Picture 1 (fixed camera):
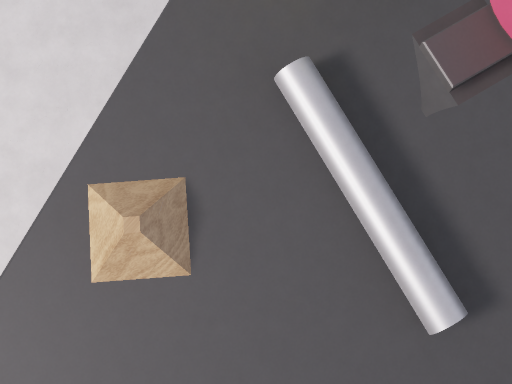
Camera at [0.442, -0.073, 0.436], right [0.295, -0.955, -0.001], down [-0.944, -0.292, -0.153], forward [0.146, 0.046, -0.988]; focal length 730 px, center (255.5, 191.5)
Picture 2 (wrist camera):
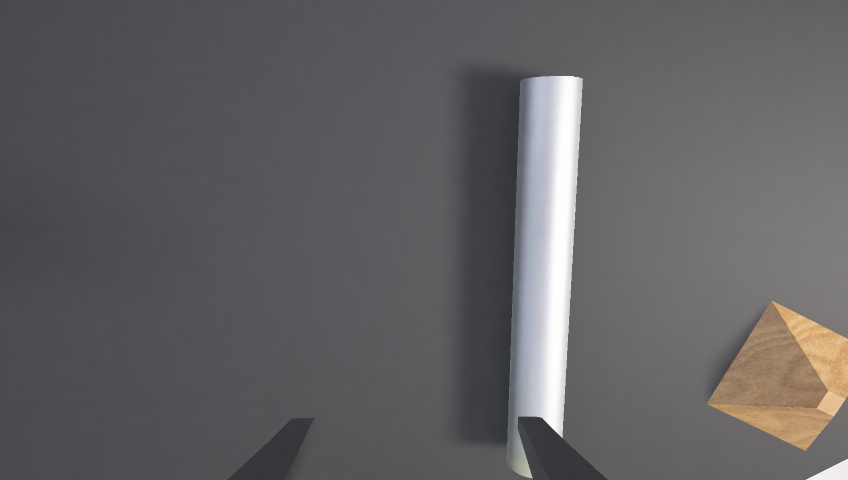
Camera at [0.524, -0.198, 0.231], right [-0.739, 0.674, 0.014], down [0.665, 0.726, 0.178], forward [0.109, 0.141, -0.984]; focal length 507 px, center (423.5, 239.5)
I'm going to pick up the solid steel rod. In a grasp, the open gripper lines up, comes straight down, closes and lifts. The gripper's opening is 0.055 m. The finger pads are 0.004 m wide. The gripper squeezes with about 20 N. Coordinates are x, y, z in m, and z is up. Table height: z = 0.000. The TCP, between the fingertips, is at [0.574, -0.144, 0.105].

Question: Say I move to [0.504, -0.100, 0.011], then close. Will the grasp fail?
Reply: Yes

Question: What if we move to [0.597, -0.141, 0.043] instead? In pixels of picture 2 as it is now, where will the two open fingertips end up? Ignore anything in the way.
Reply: [307, 381] and [446, 380]

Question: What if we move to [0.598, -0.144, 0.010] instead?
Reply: [317, 346] and [437, 346]

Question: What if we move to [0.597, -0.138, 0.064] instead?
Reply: [301, 416] and [456, 415]

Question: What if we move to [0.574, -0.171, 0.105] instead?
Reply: [241, 352] and [450, 351]

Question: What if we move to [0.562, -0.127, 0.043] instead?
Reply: [396, 349] and [536, 348]

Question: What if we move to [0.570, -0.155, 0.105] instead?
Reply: [295, 384] and [500, 383]

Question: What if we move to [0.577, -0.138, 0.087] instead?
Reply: [330, 413] and [509, 412]
